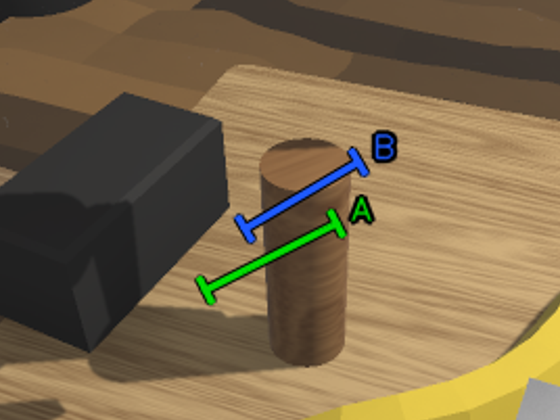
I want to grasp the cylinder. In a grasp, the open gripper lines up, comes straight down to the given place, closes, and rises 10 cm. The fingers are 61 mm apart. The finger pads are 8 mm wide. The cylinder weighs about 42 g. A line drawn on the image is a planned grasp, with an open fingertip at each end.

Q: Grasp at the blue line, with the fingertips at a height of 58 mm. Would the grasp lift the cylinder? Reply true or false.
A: false
